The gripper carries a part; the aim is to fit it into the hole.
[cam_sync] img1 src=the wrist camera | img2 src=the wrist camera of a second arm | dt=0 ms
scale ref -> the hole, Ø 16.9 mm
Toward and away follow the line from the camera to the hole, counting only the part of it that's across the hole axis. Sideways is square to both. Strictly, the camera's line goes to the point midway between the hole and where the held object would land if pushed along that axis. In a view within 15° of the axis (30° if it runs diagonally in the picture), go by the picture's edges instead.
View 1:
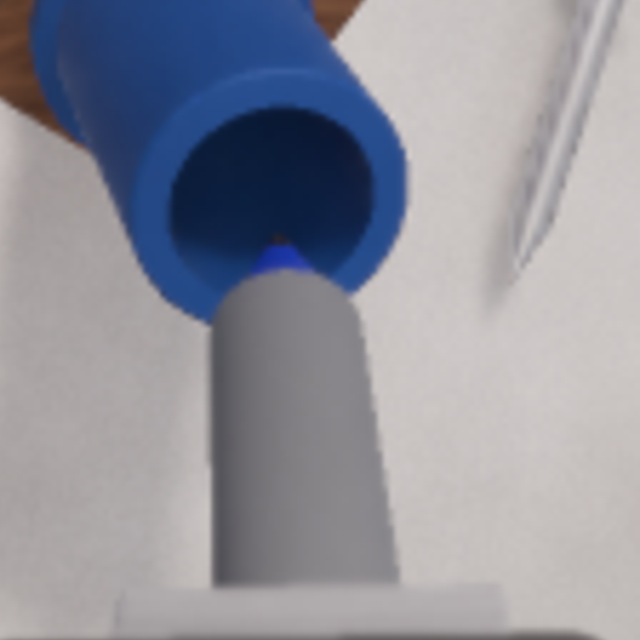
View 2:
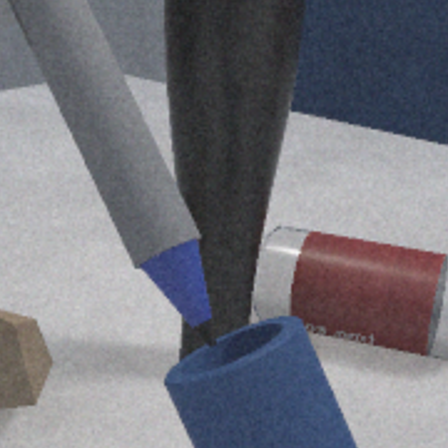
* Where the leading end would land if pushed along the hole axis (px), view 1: x=273, y=232
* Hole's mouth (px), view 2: x=231, y=348
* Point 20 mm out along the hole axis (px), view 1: x=341, y=322
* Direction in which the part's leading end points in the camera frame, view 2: [0.44, 0.90, -0.08]
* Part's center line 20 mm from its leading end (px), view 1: x=288, y=368
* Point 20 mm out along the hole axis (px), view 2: x=177, y=228
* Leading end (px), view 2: x=213, y=346
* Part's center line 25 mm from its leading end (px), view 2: x=142, y=198
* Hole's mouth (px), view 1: x=272, y=204
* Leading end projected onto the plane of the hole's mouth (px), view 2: x=217, y=355
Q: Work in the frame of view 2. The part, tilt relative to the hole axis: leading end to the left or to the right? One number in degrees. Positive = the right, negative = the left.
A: 1
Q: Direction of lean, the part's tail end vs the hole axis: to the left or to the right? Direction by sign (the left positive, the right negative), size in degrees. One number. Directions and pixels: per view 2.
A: 1
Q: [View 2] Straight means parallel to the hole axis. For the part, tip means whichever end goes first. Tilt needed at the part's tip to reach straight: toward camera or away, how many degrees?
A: Away, 12°
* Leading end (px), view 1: x=278, y=240
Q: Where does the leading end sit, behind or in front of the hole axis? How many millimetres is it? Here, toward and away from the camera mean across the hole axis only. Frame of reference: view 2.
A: 0.3 mm in front
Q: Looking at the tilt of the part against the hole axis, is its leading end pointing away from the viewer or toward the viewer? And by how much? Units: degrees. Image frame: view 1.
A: 5° away
